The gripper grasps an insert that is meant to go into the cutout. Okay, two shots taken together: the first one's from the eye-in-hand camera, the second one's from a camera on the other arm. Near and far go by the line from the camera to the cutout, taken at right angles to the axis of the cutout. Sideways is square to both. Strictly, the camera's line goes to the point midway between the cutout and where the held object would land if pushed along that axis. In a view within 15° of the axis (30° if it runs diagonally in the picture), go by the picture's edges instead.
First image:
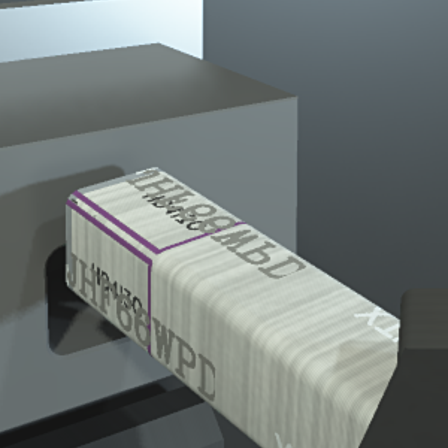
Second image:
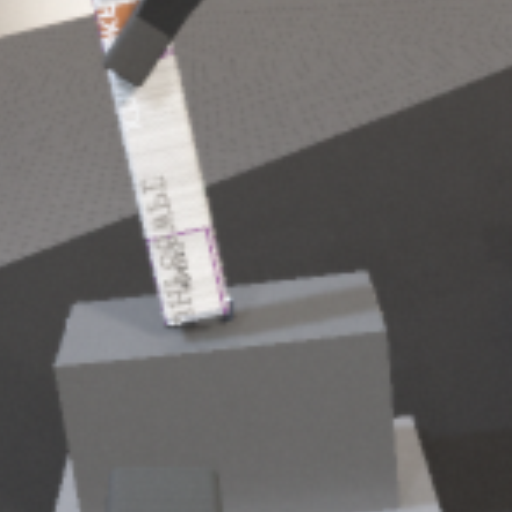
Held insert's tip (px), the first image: [116, 228]
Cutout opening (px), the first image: [104, 292]
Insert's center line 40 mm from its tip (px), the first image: [326, 379]
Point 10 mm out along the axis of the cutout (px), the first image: [140, 320]
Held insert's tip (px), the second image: [197, 311]
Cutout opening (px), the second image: [200, 312]
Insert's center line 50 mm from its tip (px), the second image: [145, 77]
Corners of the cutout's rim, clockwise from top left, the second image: [168, 304], [233, 297], [233, 321], [165, 328]
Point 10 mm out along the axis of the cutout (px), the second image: [194, 269]
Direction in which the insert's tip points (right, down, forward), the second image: [0.22, 0.97, 0.12]
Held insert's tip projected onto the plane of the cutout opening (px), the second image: [200, 329]
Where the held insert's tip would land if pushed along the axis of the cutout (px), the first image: [101, 218]
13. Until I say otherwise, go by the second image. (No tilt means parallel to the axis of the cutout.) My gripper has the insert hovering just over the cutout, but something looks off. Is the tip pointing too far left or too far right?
Too far right.
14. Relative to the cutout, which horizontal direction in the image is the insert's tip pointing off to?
Right
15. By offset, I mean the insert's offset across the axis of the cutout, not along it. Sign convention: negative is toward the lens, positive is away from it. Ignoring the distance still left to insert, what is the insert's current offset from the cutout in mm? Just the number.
-9.9
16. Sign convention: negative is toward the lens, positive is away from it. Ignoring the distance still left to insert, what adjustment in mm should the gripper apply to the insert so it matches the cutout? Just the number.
9.9
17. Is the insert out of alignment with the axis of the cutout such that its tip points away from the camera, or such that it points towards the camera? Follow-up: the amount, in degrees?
Towards, 7°
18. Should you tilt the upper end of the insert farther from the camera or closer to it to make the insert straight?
closer
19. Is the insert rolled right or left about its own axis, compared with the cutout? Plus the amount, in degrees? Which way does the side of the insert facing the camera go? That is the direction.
Right, 2°
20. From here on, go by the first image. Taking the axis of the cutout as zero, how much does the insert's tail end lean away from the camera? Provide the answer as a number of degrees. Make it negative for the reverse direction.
+8
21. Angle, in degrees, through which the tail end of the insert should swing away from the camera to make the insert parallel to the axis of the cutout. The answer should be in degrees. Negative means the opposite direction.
-8
